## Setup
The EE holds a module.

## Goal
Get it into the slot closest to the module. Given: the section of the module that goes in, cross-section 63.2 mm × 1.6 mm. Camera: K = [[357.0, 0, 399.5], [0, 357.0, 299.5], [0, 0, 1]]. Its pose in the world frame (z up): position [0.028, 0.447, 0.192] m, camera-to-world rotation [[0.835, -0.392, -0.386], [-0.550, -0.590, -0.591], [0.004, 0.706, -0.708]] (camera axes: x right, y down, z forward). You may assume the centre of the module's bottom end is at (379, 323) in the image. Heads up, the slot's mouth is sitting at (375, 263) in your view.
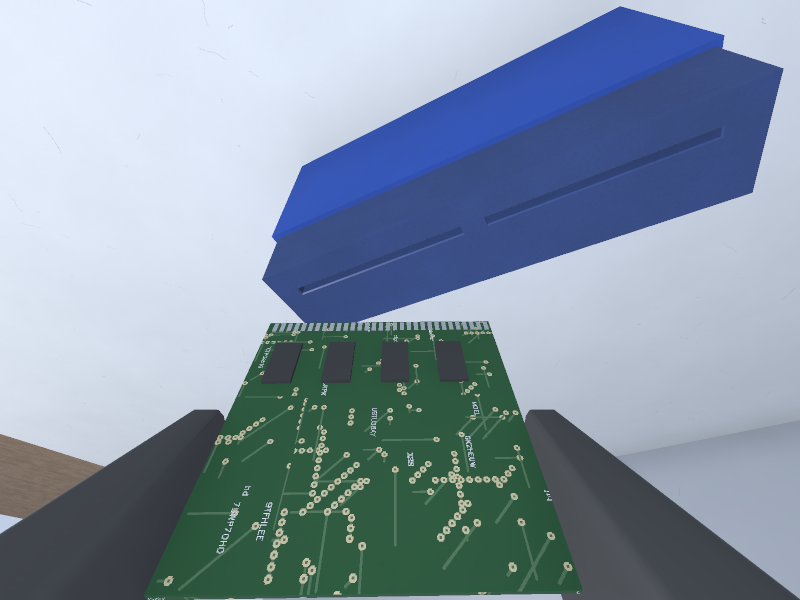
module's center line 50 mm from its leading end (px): (370, 498)
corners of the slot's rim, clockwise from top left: (298, 289), (460, 227), (463, 233), (302, 293)
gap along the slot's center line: 30 mm
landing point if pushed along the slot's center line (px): (382, 259)

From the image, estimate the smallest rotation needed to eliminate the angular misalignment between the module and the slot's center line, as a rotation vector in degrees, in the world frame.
[9, -6, 0]

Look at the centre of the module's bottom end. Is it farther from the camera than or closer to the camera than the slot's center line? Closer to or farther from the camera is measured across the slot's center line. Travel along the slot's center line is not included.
closer

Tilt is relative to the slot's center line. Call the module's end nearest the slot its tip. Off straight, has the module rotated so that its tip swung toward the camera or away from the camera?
Away from the camera

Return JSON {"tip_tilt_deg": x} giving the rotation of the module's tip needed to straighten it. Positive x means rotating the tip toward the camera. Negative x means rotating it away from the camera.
{"tip_tilt_deg": 10.7}

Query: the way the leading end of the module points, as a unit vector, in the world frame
[-0.11, -0.15, -0.98]

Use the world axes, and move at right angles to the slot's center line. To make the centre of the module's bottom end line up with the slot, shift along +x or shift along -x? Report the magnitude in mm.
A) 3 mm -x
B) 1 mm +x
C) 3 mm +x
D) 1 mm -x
A

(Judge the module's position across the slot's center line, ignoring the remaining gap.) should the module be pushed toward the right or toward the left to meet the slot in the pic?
toward the left

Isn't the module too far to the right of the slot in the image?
Yes

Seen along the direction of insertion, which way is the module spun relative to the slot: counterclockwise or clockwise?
It's spun clockwise.

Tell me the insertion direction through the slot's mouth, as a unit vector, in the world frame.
[0.00, 0.00, -1.00]
